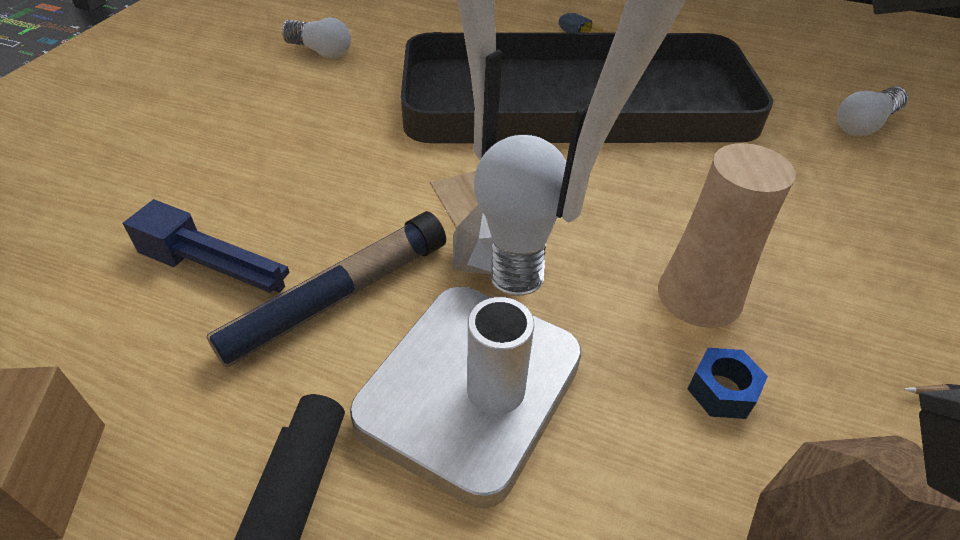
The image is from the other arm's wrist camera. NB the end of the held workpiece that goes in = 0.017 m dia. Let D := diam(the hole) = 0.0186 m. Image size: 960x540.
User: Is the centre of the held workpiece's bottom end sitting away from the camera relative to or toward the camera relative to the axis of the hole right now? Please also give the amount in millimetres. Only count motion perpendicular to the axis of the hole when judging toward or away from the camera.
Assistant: toward, 2.8 mm
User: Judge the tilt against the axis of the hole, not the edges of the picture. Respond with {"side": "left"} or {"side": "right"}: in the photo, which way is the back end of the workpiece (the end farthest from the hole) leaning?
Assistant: {"side": "left"}
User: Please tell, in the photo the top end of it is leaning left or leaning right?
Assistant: left
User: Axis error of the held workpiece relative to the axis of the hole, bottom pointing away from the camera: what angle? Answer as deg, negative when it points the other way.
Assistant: -9
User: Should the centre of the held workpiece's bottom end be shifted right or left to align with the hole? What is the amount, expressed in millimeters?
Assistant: left, 4.1 mm
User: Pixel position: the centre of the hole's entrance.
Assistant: (501, 321)
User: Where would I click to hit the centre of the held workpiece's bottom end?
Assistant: (516, 280)
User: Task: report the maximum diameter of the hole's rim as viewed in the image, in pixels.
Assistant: 52 px
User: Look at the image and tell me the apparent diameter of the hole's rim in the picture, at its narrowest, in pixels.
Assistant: 41 px
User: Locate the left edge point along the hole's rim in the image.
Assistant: (475, 319)
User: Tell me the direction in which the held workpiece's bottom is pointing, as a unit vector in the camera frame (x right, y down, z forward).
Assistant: [-0.01, 0.80, 0.60]
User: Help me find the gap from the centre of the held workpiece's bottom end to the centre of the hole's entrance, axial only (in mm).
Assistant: 25.1 mm
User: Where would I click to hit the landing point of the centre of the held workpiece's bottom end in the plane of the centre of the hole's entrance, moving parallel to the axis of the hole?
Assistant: (512, 328)
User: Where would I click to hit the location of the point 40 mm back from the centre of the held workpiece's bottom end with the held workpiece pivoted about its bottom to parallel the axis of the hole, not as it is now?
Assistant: (526, 182)
